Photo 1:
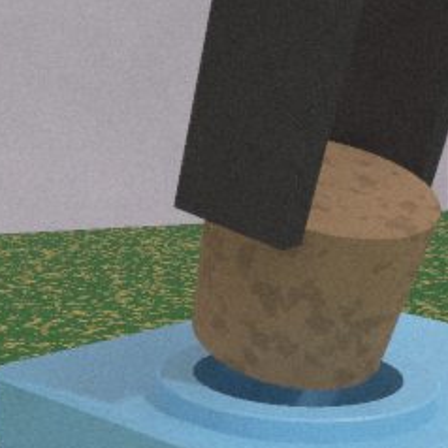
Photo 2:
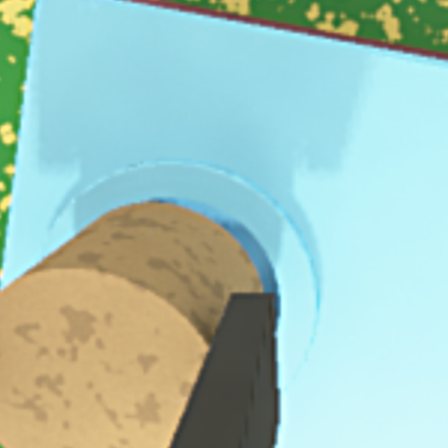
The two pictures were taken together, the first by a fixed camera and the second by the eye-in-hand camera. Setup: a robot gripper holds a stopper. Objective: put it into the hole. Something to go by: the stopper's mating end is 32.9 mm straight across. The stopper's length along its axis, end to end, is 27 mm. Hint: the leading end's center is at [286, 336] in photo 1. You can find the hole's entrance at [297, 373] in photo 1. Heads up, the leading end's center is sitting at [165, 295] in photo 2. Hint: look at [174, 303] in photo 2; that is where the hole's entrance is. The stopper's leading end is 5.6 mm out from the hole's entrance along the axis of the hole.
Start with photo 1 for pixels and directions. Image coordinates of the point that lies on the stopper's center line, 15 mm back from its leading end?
[308, 253]
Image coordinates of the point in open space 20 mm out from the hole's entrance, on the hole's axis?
[305, 250]
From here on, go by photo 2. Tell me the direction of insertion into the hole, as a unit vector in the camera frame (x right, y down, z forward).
[0.00, -0.15, 0.99]
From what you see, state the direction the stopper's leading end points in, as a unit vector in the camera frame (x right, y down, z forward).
[0.12, -0.40, 0.91]
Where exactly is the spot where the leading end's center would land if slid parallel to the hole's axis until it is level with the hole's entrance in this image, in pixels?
[174, 288]
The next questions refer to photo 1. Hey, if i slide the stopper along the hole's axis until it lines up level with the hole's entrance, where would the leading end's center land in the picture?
[284, 370]
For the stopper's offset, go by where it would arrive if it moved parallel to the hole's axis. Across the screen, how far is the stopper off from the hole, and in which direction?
2.1 mm to the left
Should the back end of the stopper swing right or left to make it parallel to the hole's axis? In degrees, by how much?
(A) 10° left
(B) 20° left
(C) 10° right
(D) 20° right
A
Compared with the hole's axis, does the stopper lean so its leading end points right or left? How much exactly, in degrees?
Left, 10°
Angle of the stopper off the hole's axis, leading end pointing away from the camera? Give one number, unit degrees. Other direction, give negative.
14
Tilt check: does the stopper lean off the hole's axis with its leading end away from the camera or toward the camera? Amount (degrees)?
Away, 14°
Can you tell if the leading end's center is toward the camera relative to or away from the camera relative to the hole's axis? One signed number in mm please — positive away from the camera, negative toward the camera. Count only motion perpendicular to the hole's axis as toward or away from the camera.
1.4
